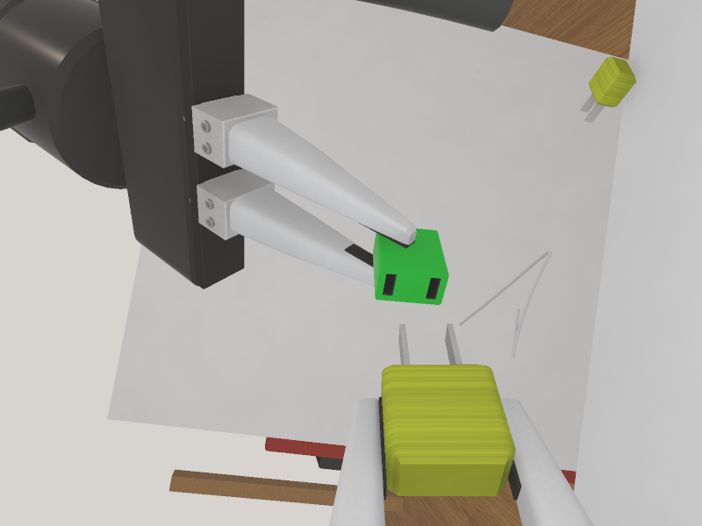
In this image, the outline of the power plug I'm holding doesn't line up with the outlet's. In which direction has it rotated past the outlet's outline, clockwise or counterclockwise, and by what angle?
Counterclockwise, 7°.

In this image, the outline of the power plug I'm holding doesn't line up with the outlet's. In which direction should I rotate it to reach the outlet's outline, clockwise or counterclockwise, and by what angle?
Clockwise, 7°.

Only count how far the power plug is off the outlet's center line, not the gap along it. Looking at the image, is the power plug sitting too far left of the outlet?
No

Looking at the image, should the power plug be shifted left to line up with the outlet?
Yes

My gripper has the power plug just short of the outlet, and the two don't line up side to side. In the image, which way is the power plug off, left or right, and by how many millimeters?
Right, 1.9 mm

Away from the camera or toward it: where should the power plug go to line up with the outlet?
Toward it

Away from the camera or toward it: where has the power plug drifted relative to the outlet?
Away from it
